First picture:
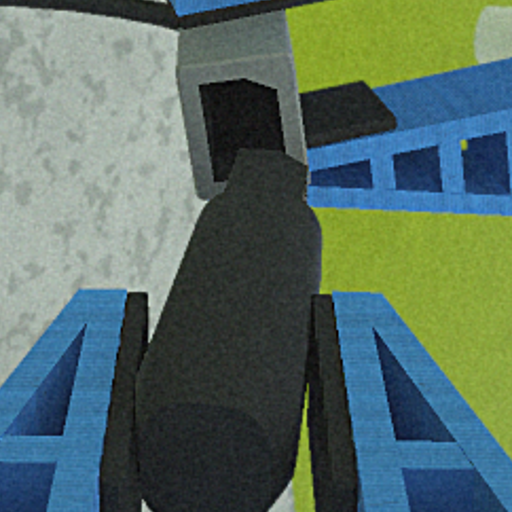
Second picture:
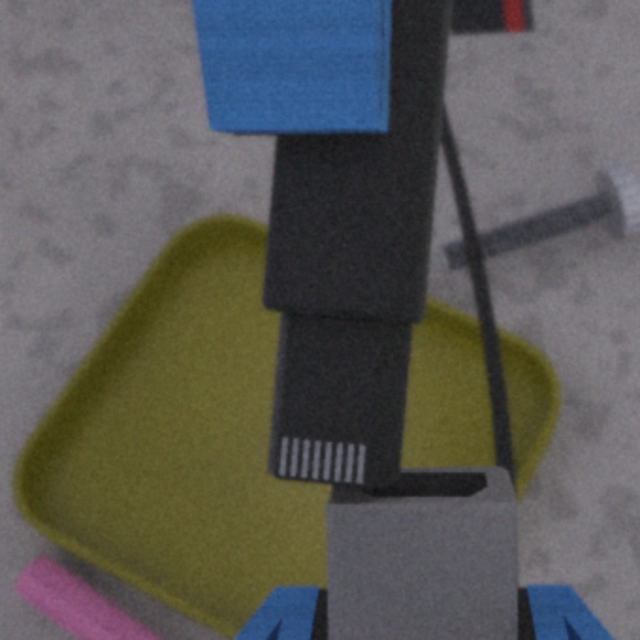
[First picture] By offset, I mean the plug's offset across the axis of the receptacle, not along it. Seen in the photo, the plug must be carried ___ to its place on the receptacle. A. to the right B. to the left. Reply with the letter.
B
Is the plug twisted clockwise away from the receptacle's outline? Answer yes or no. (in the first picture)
Yes
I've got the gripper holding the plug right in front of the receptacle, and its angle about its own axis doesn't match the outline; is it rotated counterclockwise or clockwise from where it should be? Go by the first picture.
It's rotated 9° clockwise from where it should be.
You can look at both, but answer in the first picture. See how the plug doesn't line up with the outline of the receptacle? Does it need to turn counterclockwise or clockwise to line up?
counterclockwise
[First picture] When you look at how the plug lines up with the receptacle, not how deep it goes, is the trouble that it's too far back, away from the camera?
Yes
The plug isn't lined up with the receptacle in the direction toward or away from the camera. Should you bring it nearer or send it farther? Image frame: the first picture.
Nearer
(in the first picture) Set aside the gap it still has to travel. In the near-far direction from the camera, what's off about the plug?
It's too far from the camera.
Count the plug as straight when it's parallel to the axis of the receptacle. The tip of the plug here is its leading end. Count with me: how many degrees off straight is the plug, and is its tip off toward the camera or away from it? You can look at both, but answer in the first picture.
5 degrees, away from the camera.
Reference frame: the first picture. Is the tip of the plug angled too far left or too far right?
Too far right
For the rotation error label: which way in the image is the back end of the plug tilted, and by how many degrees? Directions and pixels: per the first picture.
Left, 8°
